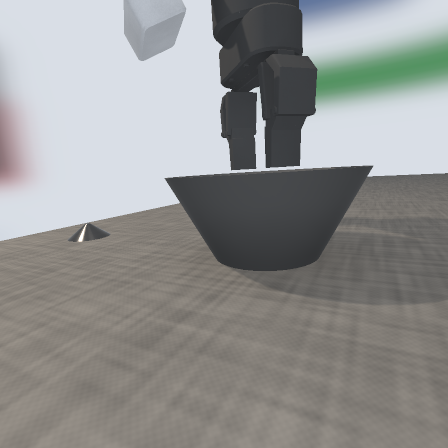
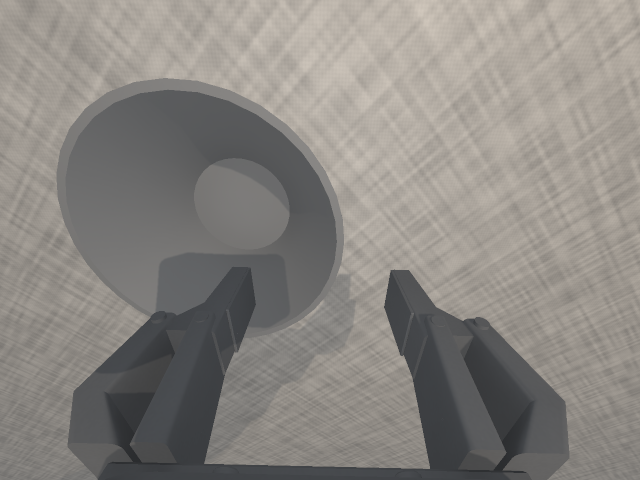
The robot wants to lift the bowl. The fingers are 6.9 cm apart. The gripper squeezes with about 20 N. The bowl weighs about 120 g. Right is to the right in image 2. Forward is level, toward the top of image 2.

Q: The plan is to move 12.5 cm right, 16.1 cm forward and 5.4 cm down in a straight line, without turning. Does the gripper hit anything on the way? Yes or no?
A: Yes
